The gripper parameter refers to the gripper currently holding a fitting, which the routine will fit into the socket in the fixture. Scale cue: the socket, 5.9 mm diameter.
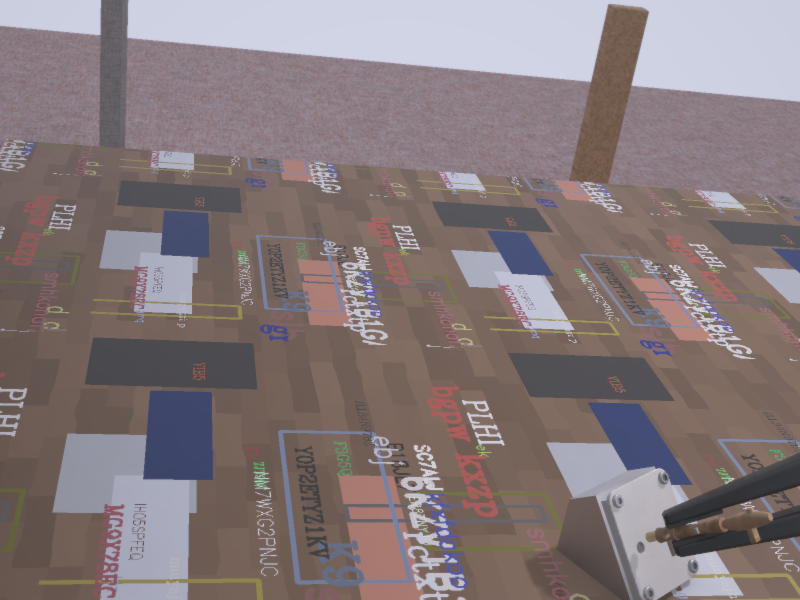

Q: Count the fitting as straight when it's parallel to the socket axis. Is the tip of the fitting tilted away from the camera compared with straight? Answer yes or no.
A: no
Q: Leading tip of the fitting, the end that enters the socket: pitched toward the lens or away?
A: Toward the lens
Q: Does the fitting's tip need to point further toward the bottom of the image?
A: No
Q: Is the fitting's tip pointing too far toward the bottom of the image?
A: Yes
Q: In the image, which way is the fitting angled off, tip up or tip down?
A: Tip down
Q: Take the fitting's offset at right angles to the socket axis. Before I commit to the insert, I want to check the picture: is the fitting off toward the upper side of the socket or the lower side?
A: It's off toward the upper side in the picture.
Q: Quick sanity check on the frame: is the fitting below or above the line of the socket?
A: Above
